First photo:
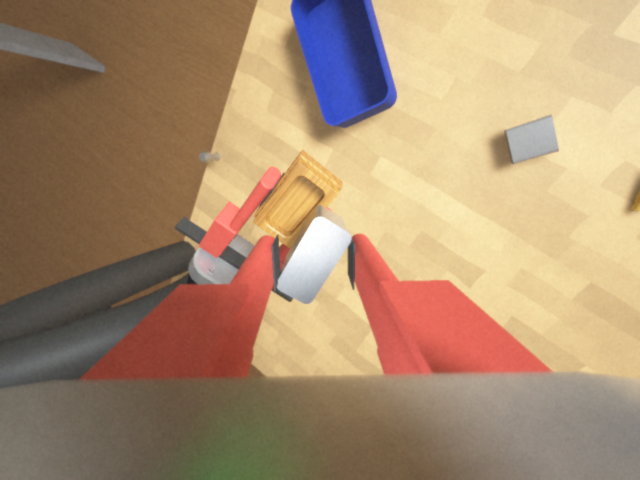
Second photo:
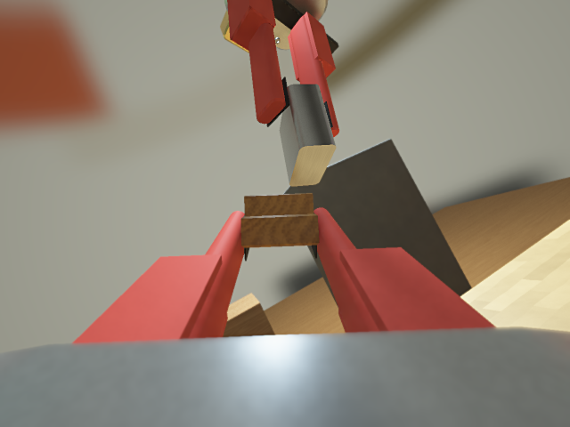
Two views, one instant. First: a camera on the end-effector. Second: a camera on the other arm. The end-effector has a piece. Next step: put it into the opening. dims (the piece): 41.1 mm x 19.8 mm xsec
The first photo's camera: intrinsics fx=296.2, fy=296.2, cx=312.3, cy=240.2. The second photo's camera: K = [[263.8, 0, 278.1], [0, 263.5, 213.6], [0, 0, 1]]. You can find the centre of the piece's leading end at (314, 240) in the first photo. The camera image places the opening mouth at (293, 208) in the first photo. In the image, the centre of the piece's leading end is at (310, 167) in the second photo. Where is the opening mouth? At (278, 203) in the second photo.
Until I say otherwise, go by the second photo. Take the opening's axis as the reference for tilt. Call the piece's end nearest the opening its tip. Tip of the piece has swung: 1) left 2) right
2
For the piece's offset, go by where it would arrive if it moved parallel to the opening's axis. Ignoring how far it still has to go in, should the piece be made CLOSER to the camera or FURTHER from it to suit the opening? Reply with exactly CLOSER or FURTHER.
CLOSER
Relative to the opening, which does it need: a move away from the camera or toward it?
toward
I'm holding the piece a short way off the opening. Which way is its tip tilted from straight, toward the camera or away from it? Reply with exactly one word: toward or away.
toward
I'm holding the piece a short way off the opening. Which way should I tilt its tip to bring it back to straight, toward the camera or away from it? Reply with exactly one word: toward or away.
away
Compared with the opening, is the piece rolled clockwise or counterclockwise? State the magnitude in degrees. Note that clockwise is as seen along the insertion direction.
8° counterclockwise
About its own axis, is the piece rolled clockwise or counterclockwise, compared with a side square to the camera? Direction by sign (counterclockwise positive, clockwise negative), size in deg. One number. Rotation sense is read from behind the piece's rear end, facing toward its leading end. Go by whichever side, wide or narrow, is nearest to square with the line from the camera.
19
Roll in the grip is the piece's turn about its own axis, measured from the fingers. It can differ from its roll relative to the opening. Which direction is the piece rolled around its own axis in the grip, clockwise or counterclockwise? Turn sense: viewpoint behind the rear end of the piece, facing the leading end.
clockwise
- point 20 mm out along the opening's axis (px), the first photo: (288, 222)
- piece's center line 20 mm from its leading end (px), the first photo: (313, 249)
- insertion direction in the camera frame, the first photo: [0.09, -0.50, 0.86]
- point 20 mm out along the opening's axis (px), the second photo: (277, 169)
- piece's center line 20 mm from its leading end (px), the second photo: (304, 139)
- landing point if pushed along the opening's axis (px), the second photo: (312, 202)
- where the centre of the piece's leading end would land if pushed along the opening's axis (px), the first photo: (316, 225)
